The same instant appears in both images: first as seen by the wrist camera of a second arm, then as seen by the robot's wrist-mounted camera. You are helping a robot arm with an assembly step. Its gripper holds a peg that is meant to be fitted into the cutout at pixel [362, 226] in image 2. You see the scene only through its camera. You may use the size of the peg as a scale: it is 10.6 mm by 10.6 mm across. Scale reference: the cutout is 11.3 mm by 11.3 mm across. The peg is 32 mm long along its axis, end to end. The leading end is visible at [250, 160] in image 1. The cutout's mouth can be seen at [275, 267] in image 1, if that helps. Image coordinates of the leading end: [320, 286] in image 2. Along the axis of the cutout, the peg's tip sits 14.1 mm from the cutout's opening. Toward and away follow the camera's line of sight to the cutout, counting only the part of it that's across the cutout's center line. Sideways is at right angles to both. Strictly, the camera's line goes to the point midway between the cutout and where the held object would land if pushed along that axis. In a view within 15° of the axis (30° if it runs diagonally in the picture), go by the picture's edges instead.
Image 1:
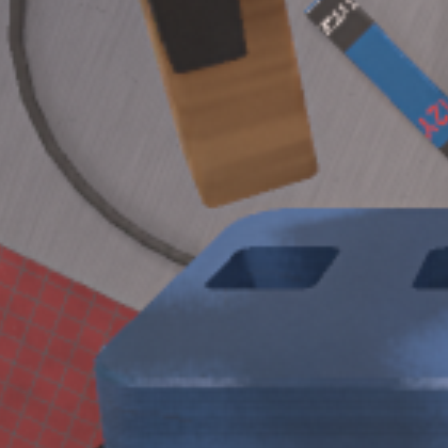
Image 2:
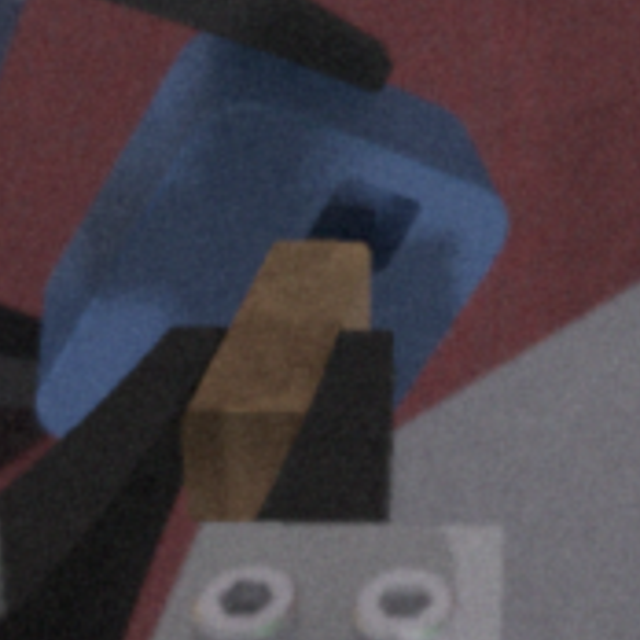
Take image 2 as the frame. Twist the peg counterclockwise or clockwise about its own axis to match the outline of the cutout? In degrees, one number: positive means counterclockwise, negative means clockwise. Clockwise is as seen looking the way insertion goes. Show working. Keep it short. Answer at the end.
Across its leading end, its midline runs from [271, 286] to [369, 287]
Matched to the cutout, that would run from [277, 263] to [363, 310]
So it's rolled about 31° counterclockwise
Final answer: -31

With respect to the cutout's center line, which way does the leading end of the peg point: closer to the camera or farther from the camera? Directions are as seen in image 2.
Farther

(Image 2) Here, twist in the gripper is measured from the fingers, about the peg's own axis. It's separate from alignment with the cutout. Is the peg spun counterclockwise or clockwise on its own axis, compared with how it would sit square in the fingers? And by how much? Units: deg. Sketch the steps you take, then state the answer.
Across its leading end, its midline runs from [271, 286] to [369, 287]
Square in the fingers, that would run from [271, 286] to [369, 287]
So it's rolled about 0°
Final answer: 0°

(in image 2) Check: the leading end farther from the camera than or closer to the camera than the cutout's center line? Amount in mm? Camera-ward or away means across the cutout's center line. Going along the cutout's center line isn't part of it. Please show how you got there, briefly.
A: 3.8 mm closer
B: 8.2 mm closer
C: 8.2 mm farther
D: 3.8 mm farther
Image 2: leading end at [320, 286], cutout at [362, 226]
Image 1: leading end at [250, 160], cutout at [275, 267]
Let g be the gap along the axis, d the offset away from image 2's camera, and s the offset to the right in image 2
s ≈ -6.3 mm
In image 2 it looks 4.7 mm out along the axis: 0.57 g + 0.82 d + 0.03 s = 4.7
In image 1 it looks 10.3 mm out along the axis: 0.93 g + 0.14 d + 0.35 s = 10.3
Solving: g = 14.0 mm, d = -3.8 mm
Final answer: A

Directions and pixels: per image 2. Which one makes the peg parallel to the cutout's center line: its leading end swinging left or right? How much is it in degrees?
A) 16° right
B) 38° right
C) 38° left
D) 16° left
D
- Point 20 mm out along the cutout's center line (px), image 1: [258, 82]
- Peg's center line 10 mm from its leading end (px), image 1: [229, 74]
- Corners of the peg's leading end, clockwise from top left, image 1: [180, 147], [290, 115], [322, 174], [205, 211]
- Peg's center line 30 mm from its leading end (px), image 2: [254, 451]
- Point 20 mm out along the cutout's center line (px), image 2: [395, 330]
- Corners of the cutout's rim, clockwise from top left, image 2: [345, 173], [425, 203], [379, 277], [297, 249]
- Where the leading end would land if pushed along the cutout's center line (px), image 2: [303, 215]
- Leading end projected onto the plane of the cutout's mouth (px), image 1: [263, 296]
